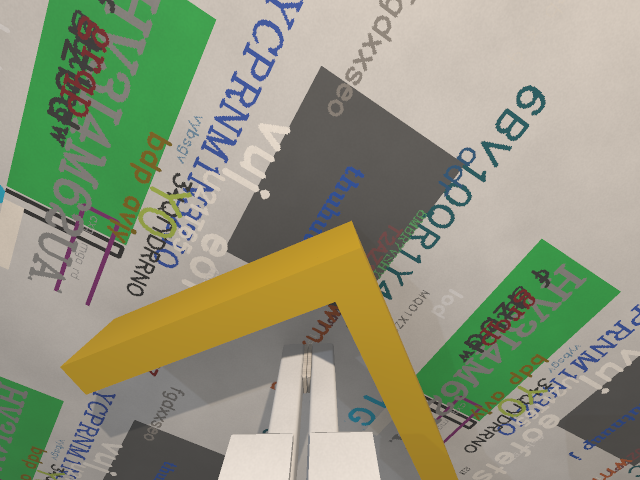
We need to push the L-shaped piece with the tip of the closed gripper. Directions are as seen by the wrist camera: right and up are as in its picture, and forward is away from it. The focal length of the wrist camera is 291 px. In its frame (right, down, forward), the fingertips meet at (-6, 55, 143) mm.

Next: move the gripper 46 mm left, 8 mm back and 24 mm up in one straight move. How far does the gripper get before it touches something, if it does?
About 34 mm

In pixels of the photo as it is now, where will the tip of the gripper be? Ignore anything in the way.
(210, 307)

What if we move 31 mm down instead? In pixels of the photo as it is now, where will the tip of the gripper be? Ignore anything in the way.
(308, 414)
